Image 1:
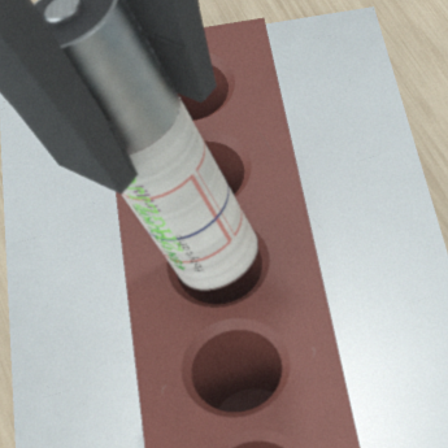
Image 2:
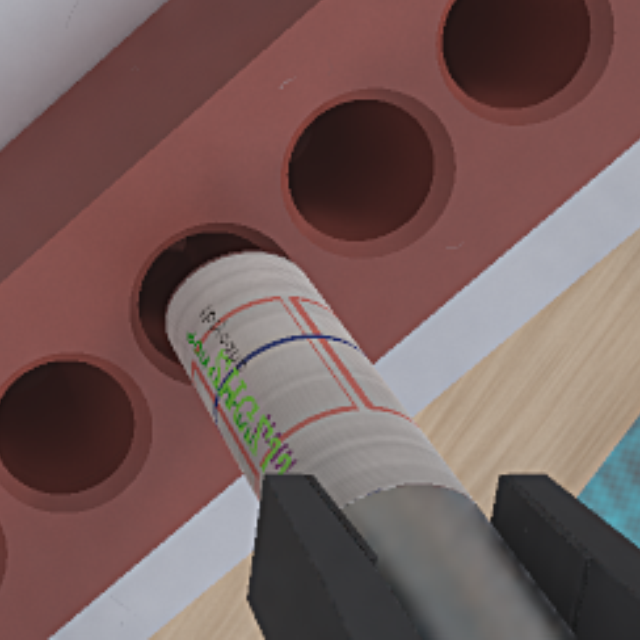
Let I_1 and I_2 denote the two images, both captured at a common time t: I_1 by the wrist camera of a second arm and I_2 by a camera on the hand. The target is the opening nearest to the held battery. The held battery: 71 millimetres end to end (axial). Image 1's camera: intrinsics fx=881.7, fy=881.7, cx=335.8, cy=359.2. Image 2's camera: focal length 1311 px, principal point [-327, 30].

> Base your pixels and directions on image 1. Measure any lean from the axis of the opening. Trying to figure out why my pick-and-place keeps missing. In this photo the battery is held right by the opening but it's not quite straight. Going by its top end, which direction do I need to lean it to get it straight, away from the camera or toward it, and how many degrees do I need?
Toward the camera, 13°
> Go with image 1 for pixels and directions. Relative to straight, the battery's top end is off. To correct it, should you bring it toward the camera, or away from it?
toward
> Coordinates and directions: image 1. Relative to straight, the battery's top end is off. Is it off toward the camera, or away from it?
away
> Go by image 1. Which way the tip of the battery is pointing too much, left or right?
It points too much to the right.
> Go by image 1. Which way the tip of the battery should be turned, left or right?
It should be turned to the left.
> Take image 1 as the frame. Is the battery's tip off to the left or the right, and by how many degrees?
The right, 13°
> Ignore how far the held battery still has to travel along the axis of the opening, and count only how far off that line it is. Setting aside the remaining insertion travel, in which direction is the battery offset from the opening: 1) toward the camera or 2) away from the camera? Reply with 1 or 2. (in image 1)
1
